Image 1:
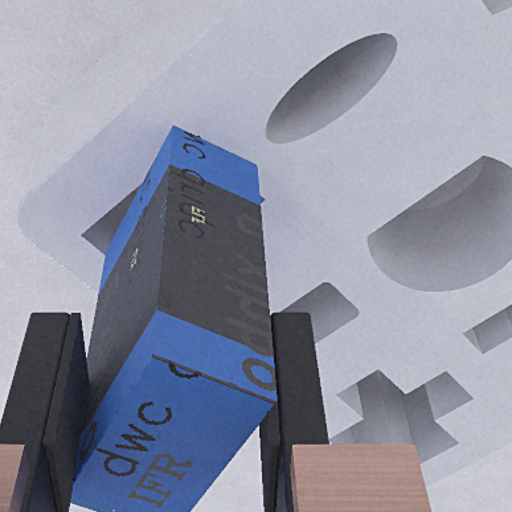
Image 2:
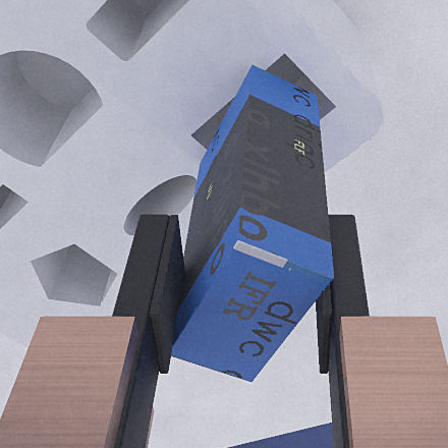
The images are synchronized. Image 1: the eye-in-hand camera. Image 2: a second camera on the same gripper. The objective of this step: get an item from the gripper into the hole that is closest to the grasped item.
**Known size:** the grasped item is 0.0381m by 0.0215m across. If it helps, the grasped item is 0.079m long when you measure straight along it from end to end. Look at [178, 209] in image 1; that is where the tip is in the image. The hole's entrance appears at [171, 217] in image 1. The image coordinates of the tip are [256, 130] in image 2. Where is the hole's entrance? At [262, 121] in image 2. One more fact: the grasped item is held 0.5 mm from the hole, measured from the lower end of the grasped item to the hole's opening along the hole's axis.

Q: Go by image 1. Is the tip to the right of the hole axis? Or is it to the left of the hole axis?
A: Right
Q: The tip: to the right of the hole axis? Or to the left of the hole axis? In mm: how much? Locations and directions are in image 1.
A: Right, 1.6 mm
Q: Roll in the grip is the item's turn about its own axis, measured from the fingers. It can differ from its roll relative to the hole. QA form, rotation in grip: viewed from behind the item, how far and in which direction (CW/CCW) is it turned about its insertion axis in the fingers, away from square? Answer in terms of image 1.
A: 28° CW
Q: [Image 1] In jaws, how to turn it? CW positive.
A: -28°
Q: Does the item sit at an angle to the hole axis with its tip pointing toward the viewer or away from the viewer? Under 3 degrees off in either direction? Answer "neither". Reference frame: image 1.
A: neither
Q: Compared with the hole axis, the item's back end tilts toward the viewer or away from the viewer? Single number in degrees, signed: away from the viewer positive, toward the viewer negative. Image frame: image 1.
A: -1
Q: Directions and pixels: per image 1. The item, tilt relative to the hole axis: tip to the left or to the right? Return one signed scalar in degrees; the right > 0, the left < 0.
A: 0
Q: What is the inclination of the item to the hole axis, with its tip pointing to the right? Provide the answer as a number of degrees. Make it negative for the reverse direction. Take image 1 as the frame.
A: 0
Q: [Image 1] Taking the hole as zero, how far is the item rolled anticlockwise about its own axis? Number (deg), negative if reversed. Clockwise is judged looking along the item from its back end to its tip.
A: 20
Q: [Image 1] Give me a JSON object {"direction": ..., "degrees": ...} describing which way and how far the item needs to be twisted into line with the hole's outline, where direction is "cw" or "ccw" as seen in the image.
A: {"direction": "cw", "degrees": 20}
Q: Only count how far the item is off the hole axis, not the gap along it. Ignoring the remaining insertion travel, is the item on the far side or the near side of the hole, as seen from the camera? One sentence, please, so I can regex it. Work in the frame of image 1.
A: It is on the near side.
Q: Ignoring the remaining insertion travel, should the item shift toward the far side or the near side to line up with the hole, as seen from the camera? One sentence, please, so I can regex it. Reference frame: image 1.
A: It should shift toward the far side.
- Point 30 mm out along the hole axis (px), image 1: [166, 293]
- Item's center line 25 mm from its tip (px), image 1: [175, 269]
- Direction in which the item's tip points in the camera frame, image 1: [0.00, -0.62, 0.78]
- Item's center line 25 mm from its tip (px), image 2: [253, 176]
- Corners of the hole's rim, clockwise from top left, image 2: [190, 135], [284, 53], [336, 106], [242, 180]
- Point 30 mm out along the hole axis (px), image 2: [259, 175]
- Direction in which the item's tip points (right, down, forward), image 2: [0.00, -0.62, 0.78]
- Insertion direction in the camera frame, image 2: [0.00, -0.61, 0.79]
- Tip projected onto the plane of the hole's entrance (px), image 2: [256, 129]
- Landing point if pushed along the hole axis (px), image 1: [179, 207]
